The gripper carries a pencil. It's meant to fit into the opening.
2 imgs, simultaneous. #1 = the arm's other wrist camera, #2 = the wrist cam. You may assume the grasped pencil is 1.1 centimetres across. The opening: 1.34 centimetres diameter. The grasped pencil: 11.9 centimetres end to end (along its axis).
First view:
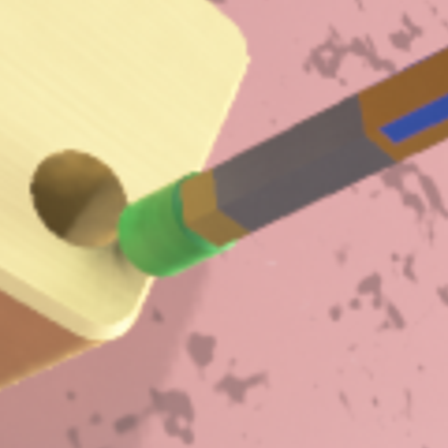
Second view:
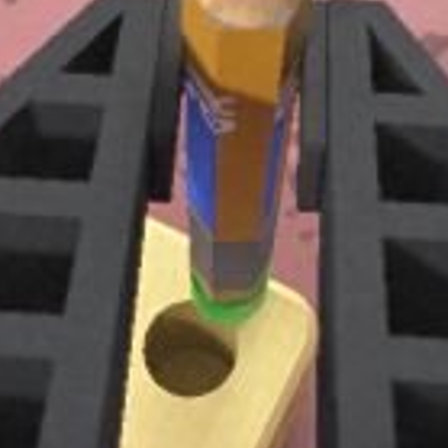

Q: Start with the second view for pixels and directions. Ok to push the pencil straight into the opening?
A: No. Move the pencil 5 mm left and 8 mm toward the bottom of the picture. Then guide it straight in.
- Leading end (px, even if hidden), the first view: (150, 239)
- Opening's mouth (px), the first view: (81, 198)
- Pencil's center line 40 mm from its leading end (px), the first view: (381, 125)
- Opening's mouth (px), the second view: (190, 348)
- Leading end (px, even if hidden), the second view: (228, 286)
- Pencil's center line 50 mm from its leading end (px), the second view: (235, 179)
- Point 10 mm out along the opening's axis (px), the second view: (189, 330)
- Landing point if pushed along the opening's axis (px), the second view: (228, 290)
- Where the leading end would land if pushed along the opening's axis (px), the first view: (139, 245)
